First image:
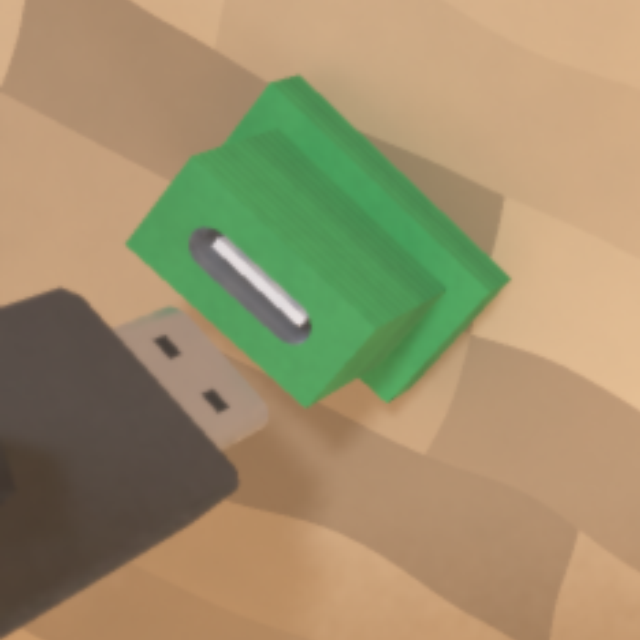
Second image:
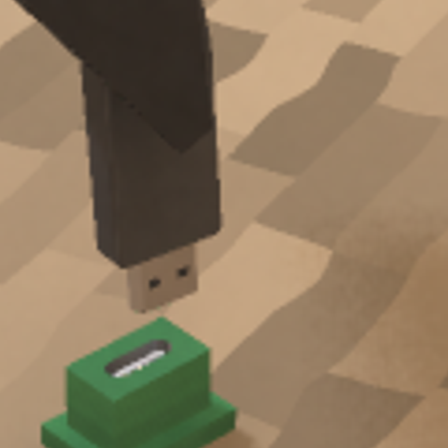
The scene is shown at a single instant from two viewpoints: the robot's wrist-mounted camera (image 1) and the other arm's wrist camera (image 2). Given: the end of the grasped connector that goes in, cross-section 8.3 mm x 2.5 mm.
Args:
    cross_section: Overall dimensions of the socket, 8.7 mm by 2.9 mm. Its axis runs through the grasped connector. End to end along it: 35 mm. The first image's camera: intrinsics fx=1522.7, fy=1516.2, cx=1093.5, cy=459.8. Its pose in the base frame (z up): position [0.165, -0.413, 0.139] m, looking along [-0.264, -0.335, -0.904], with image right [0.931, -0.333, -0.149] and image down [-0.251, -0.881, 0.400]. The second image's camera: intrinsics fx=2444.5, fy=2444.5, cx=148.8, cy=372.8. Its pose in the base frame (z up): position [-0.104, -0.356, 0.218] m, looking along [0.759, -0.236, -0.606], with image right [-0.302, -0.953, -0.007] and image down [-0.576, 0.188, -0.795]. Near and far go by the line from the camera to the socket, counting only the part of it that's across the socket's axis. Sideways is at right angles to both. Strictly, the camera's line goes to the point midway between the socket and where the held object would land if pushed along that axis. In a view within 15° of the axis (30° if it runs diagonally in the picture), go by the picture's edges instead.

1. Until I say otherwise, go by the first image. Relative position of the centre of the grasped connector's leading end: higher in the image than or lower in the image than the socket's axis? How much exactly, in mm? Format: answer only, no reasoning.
Lower, 3.2 mm
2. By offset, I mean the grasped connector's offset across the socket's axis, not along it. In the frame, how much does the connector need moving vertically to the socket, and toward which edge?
3.2 mm, toward the top edge
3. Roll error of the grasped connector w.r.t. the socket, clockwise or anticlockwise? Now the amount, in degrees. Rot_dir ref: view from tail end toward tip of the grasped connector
Clockwise, 8 degrees
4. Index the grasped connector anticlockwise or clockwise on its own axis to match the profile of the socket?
Anticlockwise
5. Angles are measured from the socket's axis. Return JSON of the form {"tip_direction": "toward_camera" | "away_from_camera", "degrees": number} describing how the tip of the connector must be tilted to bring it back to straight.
{"tip_direction": "toward_camera", "degrees": 5}
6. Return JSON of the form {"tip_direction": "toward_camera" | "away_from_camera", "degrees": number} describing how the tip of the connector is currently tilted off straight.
{"tip_direction": "away_from_camera", "degrees": 5}
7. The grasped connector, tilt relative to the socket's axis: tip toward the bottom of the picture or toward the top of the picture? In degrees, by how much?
Down, 2 degrees
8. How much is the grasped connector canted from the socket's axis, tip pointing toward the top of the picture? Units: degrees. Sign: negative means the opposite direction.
-2
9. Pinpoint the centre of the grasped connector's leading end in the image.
(213, 368)
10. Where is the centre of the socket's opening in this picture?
(250, 286)
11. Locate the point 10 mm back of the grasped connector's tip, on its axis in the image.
(91, 425)
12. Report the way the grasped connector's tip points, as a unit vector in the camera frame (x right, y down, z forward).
[0.08, -0.35, 0.94]
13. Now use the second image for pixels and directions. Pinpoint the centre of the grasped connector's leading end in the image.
(164, 299)
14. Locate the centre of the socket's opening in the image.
(138, 357)
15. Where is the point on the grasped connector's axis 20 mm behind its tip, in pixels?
(151, 132)
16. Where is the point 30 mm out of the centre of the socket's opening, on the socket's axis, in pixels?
(135, 118)
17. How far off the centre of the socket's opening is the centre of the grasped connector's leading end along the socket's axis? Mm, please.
6.5 mm
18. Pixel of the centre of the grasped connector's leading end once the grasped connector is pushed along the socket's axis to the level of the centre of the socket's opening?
(164, 348)
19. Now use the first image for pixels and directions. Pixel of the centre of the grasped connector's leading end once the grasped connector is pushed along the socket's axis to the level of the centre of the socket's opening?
(286, 331)
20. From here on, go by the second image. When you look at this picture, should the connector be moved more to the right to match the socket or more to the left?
left
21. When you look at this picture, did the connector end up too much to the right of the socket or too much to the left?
right
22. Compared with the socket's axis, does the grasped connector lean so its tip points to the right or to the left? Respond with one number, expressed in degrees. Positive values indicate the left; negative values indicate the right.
-3
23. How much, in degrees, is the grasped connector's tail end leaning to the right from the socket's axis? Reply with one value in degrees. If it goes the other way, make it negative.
-3
